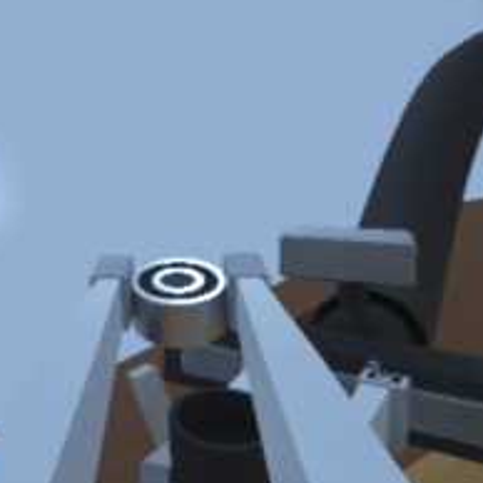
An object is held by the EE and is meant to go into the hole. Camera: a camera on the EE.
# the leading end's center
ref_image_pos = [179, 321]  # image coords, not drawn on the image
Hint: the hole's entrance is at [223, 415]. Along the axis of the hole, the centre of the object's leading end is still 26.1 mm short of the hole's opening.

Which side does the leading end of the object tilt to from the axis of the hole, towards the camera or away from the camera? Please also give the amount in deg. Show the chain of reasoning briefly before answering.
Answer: If it were straight, the object would be seen about 66° from end-on
It's seen about 58° from end-on
Its rear end leans 66 - 58 = 8° towards the camera, so its leading end points away from the camera
Answer: 8° away
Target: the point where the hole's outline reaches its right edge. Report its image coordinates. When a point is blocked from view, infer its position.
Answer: [272, 417]
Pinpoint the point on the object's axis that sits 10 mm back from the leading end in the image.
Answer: [178, 285]
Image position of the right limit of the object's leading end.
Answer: [226, 321]
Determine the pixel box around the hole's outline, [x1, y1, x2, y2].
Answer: [175, 390, 272, 444]
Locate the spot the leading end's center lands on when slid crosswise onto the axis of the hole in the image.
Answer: [221, 319]
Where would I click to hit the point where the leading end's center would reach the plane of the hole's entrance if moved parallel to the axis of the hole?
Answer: [182, 416]
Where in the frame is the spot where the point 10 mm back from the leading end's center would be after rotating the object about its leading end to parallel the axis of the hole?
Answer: [177, 282]
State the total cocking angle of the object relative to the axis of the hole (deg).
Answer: 8
